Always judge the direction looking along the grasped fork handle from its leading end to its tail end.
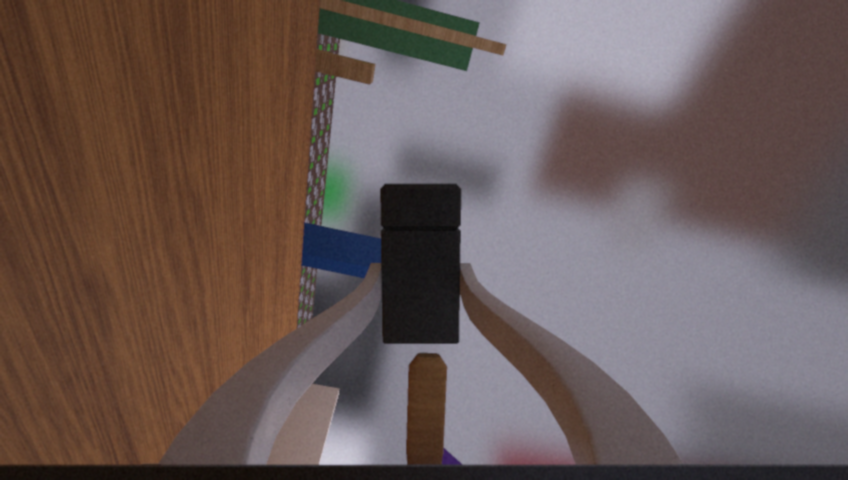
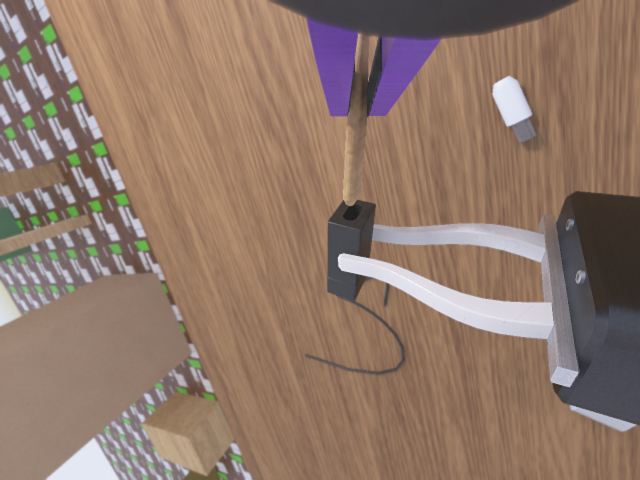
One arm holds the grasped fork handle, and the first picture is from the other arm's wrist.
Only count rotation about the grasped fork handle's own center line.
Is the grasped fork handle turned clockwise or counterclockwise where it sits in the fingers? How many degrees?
Counterclockwise, 22°
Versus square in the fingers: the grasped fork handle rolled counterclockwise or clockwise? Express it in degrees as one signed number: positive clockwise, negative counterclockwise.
-22
